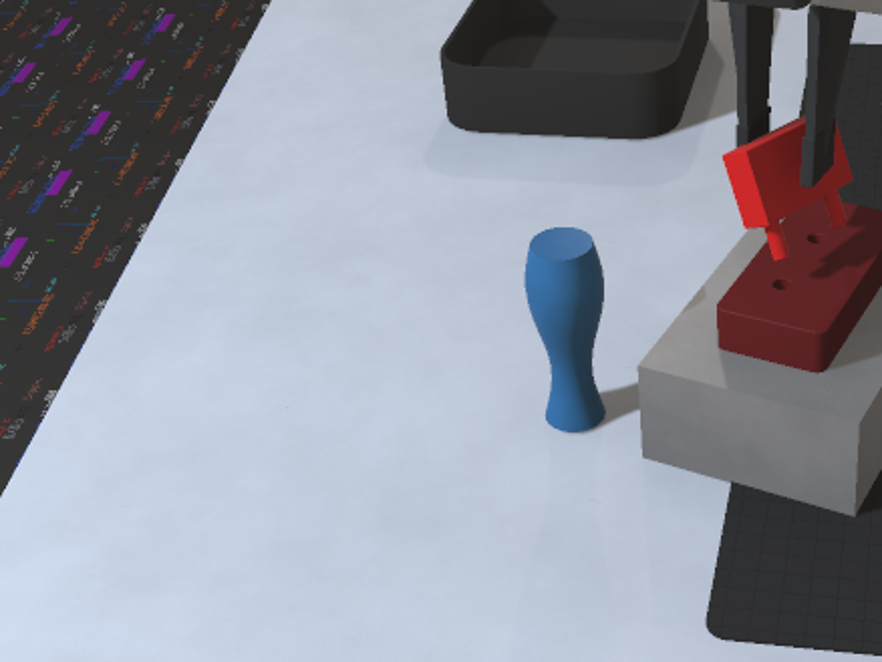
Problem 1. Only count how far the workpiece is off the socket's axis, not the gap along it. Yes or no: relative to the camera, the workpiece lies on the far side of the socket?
No
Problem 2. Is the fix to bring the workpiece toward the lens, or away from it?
Away from the lens, 4 mm.
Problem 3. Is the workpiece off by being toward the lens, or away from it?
Toward the lens, 4 mm.
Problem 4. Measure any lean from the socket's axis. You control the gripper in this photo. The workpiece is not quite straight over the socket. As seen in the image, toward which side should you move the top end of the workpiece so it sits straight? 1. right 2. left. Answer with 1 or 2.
1
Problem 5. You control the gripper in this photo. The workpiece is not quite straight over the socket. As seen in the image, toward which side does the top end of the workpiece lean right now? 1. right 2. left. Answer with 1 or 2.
2
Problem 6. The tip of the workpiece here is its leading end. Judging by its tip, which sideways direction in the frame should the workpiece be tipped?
Left
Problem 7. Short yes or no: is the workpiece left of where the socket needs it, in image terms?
No
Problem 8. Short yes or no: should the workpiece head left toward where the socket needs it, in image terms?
Yes
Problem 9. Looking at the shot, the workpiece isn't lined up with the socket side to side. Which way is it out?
Right
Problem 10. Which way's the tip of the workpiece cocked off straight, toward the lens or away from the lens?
Toward
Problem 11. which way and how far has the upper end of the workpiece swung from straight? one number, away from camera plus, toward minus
+19°
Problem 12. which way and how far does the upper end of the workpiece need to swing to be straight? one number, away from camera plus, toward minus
-19°
